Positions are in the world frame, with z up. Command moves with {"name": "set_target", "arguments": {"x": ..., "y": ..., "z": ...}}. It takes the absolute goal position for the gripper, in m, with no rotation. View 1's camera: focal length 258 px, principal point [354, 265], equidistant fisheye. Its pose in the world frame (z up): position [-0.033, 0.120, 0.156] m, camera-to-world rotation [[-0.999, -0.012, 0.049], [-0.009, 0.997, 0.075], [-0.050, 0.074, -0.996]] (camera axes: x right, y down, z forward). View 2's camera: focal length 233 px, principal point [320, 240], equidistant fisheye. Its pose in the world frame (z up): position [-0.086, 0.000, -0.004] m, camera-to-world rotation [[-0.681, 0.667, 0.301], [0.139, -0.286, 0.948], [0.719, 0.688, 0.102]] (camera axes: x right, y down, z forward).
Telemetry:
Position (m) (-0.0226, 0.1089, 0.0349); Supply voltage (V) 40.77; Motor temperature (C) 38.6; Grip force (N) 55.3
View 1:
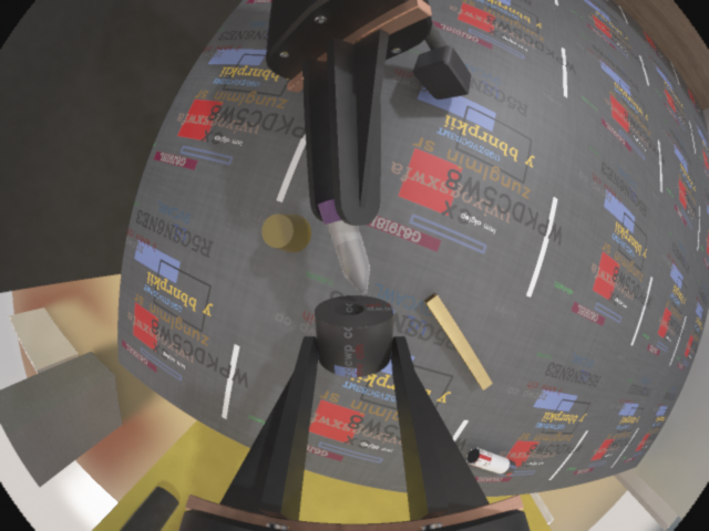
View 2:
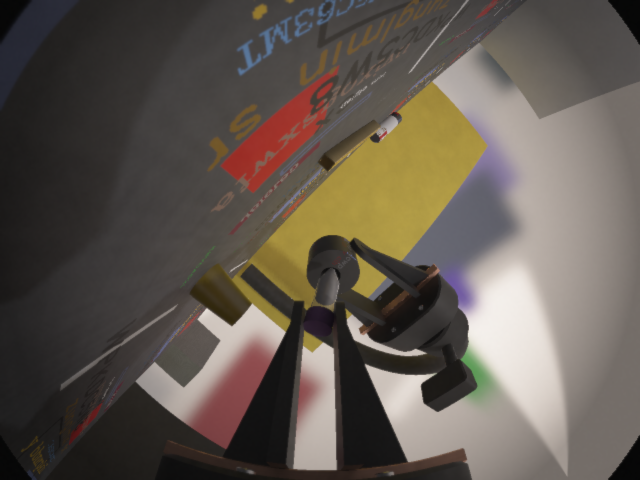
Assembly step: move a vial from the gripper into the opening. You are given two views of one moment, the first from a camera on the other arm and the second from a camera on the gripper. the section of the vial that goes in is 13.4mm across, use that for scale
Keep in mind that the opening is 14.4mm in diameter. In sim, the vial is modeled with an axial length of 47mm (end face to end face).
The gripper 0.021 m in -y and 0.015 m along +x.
{"name": "set_target", "arguments": {"x": -0.0076, "y": 0.0879, "z": 0.0349}}
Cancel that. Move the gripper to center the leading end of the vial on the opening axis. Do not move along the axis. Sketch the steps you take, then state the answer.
Now at (-0.0226, 0.1089, 0.0349)
Move by (0.0068, 0.0010, 0.0055)
x: -0.0226 + 0.0068 = -0.0158
y: 0.1089 + 0.0010 = 0.1099
z: 0.0349 + 0.0055 = 0.0404
Answer: {"name": "set_target", "arguments": {"x": -0.0158, "y": 0.1099, "z": 0.0404}}
